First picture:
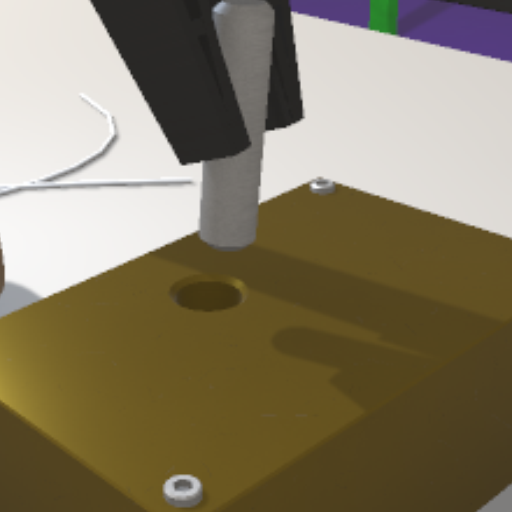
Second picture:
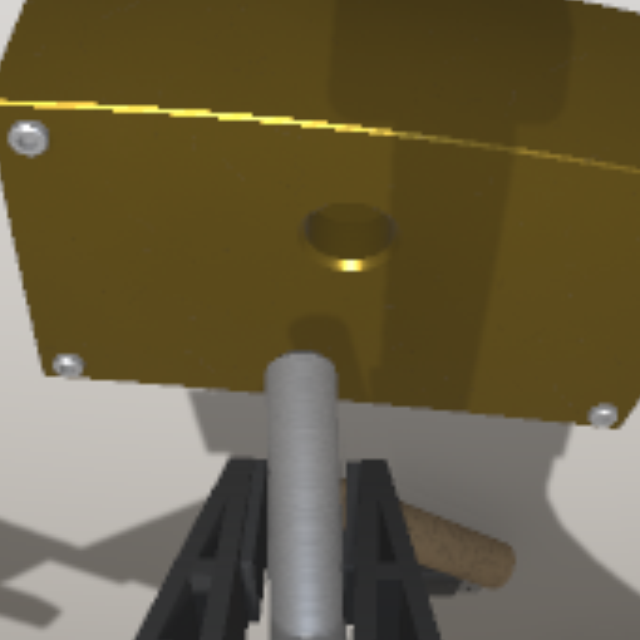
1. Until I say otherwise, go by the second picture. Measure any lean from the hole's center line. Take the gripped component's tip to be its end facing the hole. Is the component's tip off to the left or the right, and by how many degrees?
The left, 4°

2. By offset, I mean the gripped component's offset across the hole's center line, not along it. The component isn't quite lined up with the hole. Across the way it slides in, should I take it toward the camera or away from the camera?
toward

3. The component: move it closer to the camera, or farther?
Closer

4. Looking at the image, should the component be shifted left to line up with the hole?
No

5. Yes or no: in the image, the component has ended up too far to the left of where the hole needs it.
Yes

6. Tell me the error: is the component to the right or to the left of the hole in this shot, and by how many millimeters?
To the left, 6 millimeters

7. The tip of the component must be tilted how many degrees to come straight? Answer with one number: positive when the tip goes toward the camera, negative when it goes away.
-3°

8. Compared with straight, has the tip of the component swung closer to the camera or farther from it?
closer
